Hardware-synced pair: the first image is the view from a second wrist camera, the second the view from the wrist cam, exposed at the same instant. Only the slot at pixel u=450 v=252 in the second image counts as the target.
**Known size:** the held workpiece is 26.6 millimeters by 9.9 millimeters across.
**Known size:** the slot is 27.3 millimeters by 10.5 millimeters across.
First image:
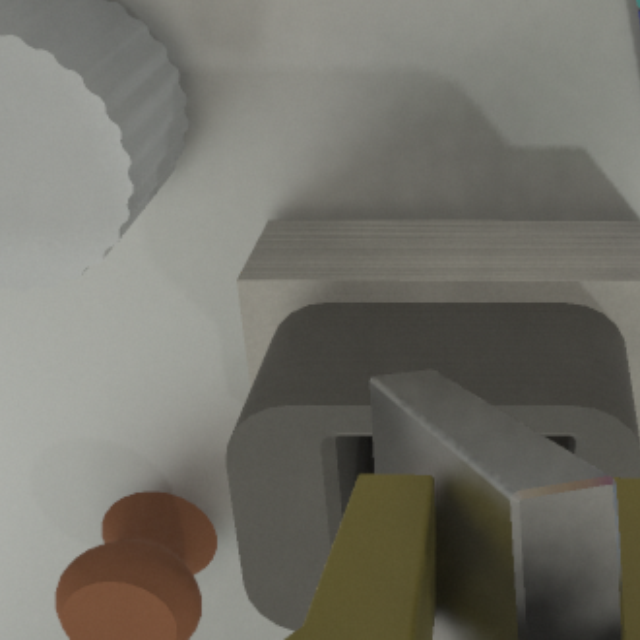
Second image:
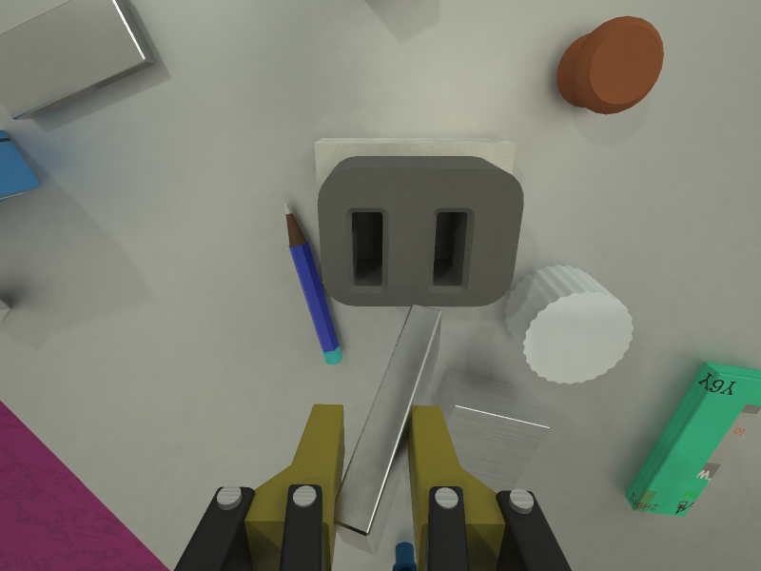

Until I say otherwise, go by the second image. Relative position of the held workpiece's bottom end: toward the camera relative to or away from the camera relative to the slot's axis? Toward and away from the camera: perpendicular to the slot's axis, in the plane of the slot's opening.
Away
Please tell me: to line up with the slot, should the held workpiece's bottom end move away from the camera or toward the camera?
Toward
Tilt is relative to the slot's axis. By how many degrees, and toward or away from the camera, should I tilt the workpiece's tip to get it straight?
18 degrees, away from the camera.
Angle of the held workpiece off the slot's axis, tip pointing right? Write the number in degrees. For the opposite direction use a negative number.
+27
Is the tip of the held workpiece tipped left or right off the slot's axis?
Right
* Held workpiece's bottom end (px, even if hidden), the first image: (407, 464)
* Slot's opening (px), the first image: (370, 509)
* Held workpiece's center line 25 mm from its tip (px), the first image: (454, 513)
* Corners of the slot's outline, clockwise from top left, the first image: (332, 442), (397, 442), (405, 571), (344, 571)
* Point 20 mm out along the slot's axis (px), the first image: (351, 603)
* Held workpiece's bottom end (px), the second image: (426, 330)
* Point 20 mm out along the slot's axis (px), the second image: (460, 275)
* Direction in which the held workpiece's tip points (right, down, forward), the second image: [0.34, -0.72, 0.61]
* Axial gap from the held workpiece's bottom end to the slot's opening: 15 mm
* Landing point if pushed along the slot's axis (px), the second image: (421, 309)
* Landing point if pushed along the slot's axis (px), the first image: (418, 399)
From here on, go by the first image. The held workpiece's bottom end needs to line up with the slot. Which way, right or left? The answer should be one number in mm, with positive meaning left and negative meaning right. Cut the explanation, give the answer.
+4
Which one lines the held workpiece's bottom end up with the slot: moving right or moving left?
Left
